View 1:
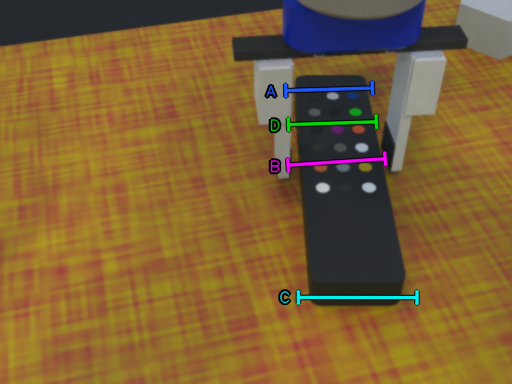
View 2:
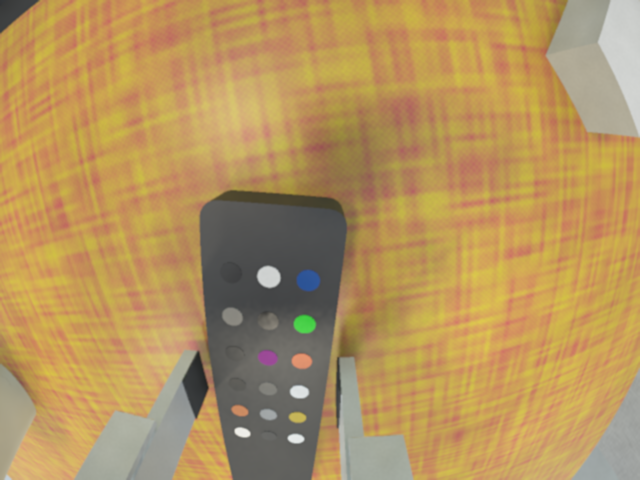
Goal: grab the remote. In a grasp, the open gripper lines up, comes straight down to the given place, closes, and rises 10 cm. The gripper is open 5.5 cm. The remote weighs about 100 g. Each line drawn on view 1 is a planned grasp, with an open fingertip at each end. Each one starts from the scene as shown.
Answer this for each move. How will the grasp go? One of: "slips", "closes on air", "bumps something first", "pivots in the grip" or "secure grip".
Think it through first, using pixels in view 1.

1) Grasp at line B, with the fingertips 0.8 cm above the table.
Open fingertips: (288, 165) and (385, 158)
Way in: clear.
The fingers overlap it by 0.9 cm from their tips.
Width at the pads: 4.4 cm
Once gripped, the pads press on it about 5° from head-on.
Weight: about 100 g
Center of mass: (340, 174), 1.1 cm horizontally from the middle of where it's gripped
The pads can hold that.
Answer: secure grip

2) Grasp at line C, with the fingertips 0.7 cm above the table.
Open fingertips: (298, 297) and (416, 297)
Way in: clear.
The fingers overlap it by 1.0 cm from their tips.
Width at the pads: 4.3 cm
Once gripped, the pads press on it head-on.
Weight: about 100 g
Center of mass: (340, 174), 7.9 cm horizontally from the middle of where it's gripped
The pads can hold that.
Answer: secure grip
